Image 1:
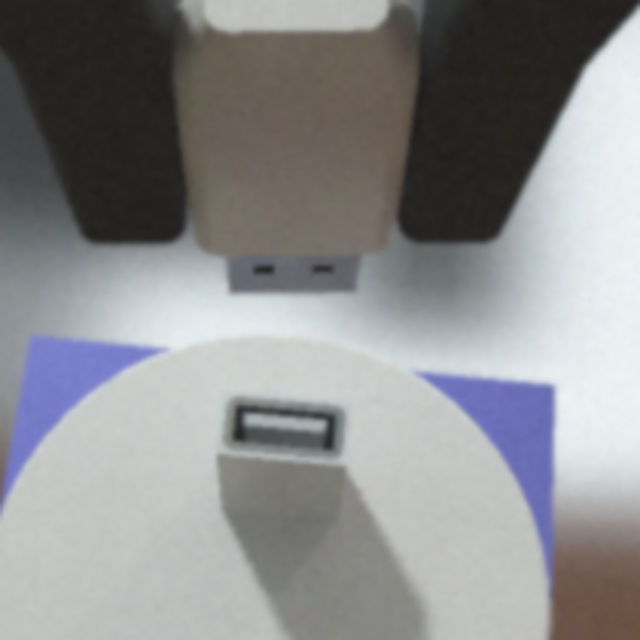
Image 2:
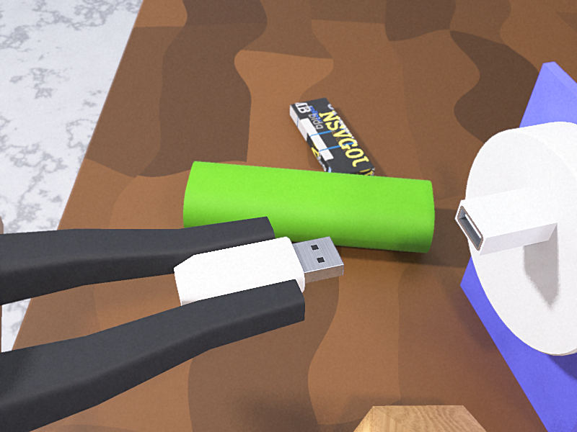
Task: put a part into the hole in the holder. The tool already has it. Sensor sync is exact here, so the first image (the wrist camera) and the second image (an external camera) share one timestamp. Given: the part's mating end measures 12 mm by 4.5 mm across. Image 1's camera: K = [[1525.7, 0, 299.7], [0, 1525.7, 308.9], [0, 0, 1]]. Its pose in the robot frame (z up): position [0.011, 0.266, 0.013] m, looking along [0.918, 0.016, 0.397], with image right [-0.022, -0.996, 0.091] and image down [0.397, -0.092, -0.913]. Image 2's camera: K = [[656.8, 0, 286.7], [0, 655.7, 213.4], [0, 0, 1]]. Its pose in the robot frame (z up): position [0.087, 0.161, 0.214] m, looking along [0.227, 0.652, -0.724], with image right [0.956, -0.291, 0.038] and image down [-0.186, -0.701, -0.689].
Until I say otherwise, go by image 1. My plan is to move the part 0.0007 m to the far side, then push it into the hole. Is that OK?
Not yet. That move goes the wrong way. Twist the part 6 deg clockwise, as seen from its back end. Shift the part 0.0007 m to the near side. Then guide it straight in.
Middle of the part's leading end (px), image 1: [293, 272]
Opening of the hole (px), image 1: [284, 427]
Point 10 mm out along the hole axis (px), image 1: [285, 398]
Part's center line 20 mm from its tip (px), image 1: [293, 171]
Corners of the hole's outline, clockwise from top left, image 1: [235, 403], [337, 413], [334, 451], [230, 441]
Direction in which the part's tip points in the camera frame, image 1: [-0.01, 0.39, 0.92]
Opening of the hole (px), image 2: [470, 227]
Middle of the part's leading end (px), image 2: [336, 255]
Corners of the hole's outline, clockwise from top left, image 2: [462, 208], [482, 237], [477, 248], [458, 218]
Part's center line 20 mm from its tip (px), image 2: [268, 269]
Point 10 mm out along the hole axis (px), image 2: [439, 234]
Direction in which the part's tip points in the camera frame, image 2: [0.96, -0.18, 0.21]
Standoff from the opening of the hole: 0.0424 m
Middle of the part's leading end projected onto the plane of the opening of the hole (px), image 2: [470, 226]
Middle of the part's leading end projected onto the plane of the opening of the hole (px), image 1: [286, 422]
